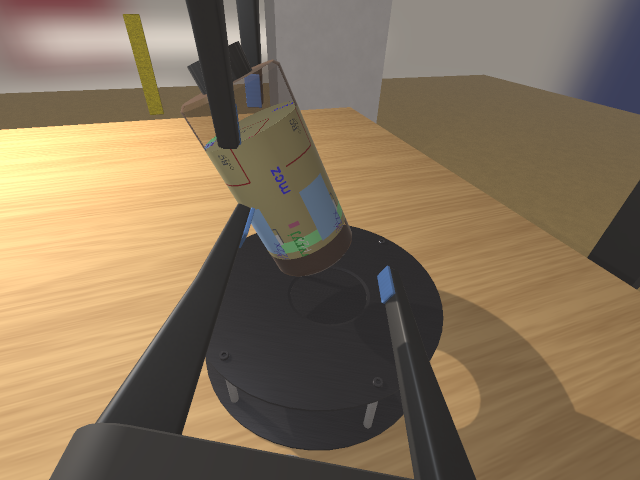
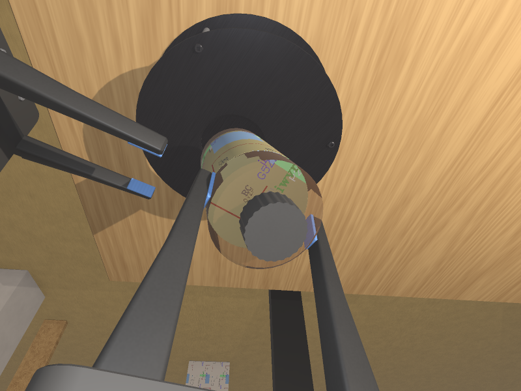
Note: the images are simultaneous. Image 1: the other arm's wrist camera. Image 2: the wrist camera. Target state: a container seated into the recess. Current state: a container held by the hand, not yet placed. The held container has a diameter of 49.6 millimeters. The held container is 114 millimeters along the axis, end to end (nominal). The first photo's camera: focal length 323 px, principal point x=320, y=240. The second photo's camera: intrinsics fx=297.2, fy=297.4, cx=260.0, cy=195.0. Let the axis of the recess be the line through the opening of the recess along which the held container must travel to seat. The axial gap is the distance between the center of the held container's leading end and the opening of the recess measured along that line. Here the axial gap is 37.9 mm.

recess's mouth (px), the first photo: x=328, y=292
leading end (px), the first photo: x=315, y=249
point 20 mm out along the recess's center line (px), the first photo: x=330, y=271
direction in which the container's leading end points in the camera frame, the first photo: [0.38, 0.75, 0.54]
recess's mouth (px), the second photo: x=232, y=145
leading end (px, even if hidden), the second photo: x=235, y=162
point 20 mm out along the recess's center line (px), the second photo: x=231, y=159
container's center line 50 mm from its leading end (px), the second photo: x=247, y=182
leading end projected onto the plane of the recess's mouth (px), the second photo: x=237, y=135
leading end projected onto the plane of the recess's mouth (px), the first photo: x=314, y=292

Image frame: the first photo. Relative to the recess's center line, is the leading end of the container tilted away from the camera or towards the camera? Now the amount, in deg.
0°

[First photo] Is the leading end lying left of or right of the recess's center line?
left

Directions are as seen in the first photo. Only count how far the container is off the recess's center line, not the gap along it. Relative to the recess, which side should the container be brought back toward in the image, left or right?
Right

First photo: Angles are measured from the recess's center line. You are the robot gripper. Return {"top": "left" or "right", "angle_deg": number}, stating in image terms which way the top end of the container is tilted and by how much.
{"top": "left", "angle_deg": 24}

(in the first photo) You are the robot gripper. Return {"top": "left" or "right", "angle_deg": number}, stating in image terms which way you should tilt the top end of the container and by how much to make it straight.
{"top": "right", "angle_deg": 24}

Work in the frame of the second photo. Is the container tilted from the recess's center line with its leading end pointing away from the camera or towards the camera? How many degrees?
away, 22°

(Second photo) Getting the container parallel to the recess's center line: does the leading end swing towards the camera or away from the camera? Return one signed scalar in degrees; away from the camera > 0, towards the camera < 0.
-22

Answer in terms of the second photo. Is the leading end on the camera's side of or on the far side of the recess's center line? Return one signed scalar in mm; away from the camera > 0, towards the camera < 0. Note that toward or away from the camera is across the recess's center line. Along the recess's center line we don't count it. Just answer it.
-10
